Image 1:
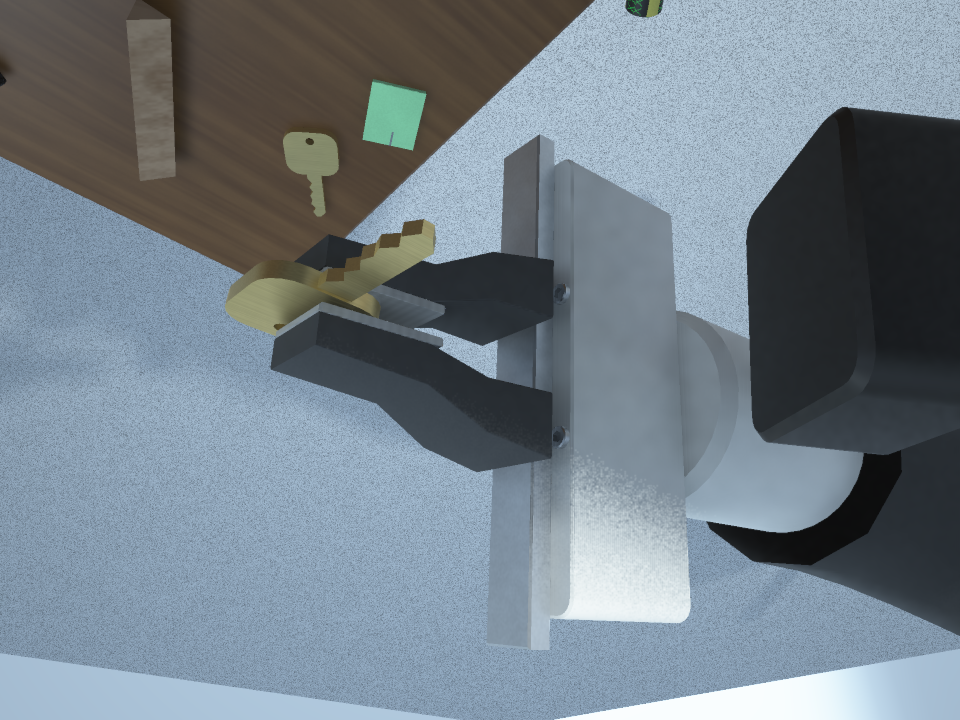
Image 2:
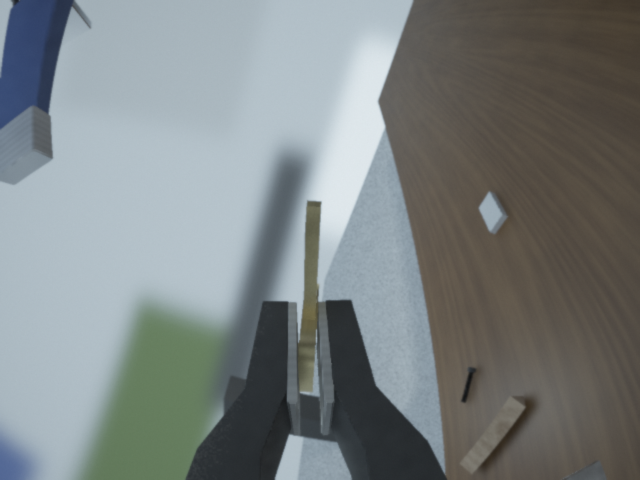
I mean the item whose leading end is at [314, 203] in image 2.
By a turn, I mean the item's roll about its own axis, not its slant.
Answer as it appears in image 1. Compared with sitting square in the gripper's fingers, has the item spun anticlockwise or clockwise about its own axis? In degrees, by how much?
Clockwise, 5°
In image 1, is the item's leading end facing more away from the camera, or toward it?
Toward
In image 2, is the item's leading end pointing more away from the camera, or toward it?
Toward
